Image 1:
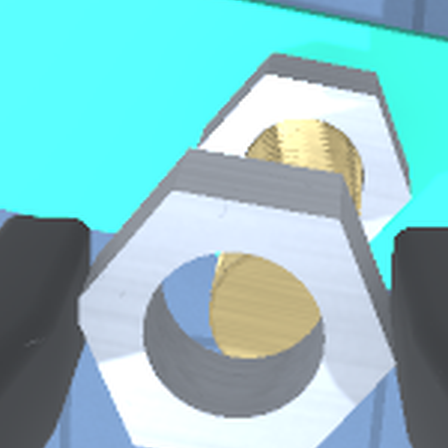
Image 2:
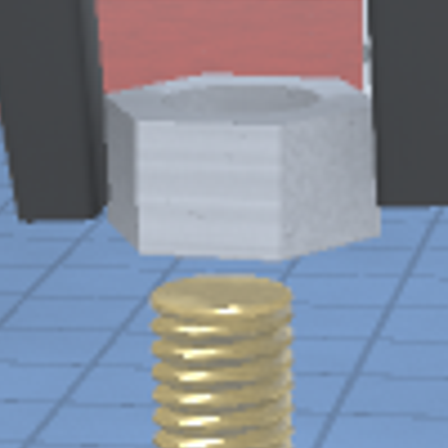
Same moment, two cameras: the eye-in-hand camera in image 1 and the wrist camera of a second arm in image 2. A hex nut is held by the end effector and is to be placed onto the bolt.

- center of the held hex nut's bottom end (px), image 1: (245, 282)
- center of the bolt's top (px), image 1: (281, 317)
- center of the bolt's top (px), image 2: (221, 291)
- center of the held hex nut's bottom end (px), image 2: (242, 230)
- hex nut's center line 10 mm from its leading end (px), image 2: (241, 134)
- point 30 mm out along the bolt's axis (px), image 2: (217, 7)
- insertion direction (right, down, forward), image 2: [0.02, 0.91, 0.41]
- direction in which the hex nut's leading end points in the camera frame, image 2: [0.02, 0.91, 0.41]
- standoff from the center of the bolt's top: 8.4 mm
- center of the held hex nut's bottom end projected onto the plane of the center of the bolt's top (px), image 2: (243, 308)
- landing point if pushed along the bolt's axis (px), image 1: (251, 252)
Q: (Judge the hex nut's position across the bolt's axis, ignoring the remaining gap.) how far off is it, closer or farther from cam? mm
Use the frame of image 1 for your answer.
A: closer, 6.6 mm
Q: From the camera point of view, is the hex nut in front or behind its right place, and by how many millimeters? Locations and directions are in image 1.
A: In front, 6.6 mm
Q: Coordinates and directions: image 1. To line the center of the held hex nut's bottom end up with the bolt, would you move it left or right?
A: right
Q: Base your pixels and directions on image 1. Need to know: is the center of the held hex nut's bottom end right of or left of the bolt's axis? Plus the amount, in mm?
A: left, 4.2 mm
